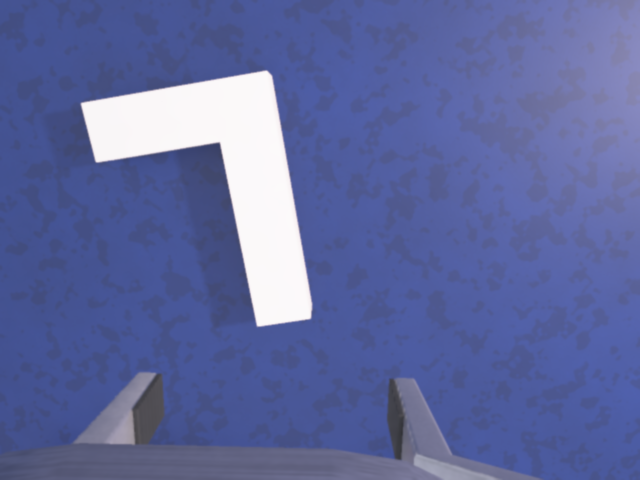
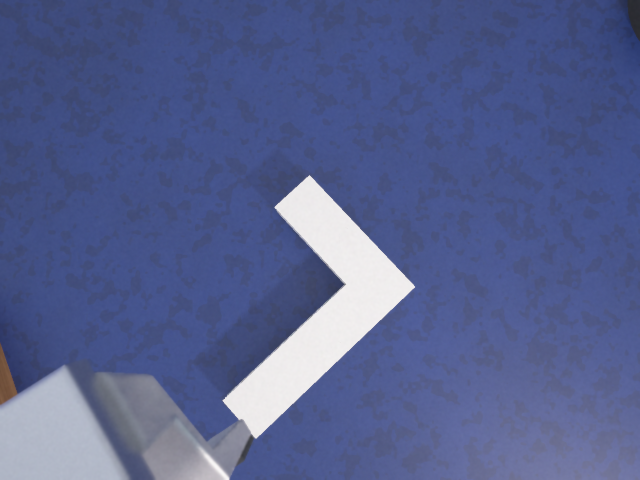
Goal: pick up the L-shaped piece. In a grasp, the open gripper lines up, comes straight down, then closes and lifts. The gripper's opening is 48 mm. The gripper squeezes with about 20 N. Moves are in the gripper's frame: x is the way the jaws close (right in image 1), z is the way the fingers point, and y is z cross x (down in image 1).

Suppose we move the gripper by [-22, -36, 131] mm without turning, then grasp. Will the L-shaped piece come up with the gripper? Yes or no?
No

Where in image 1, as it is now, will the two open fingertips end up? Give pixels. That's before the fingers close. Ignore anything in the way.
[203, 174] and [307, 175]

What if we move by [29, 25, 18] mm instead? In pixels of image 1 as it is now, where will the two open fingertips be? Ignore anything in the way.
[301, 448] and [485, 453]

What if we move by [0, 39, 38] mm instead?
[210, 446] and [367, 450]

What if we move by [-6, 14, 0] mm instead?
[141, 450] and [358, 455]

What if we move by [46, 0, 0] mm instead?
[380, 399] and [606, 403]

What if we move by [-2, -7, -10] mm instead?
[135, 388] and [385, 393]

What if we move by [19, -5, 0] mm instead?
[251, 373] and [479, 378]
